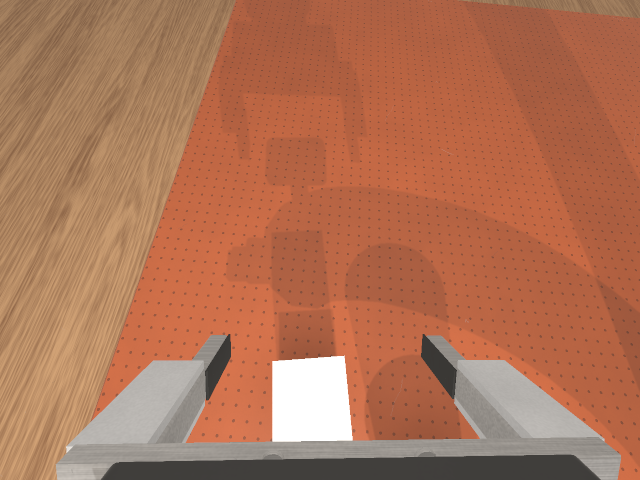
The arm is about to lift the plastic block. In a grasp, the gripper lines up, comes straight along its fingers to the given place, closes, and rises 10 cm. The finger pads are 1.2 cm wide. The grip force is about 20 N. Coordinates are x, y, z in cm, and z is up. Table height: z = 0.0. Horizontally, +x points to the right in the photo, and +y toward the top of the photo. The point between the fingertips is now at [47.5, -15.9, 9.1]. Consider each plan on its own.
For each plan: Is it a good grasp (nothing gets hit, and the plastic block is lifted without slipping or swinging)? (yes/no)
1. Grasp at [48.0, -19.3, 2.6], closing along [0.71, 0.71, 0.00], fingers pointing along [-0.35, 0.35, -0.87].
no
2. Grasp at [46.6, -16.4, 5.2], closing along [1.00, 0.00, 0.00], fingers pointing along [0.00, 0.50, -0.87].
yes
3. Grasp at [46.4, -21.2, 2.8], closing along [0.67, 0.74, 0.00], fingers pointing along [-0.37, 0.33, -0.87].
no
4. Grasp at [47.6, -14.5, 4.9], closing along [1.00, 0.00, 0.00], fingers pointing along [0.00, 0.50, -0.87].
no
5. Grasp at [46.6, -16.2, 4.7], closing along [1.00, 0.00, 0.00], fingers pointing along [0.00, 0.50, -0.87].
yes
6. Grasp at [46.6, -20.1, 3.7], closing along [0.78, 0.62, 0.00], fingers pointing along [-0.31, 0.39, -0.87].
no
